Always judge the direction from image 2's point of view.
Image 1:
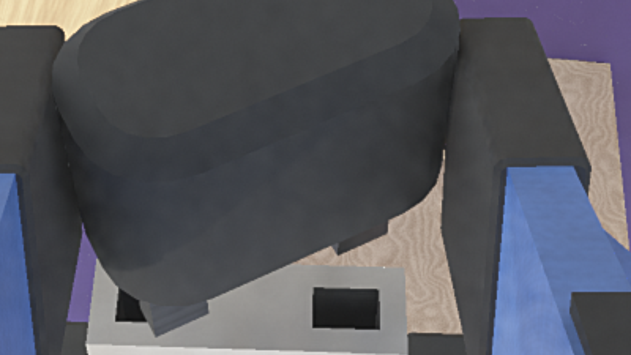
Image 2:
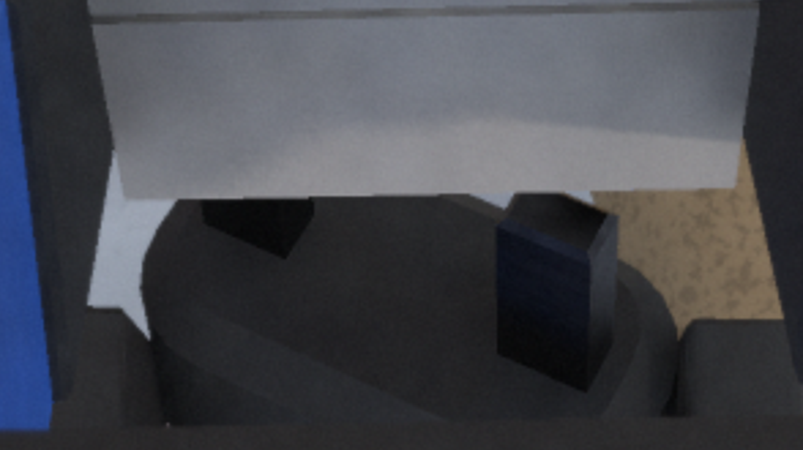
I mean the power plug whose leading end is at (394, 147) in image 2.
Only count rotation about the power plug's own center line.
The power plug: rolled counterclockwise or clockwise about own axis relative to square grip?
Clockwise
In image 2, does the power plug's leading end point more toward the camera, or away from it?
Toward
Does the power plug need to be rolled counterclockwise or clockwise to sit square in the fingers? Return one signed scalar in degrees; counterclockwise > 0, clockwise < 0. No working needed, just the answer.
26
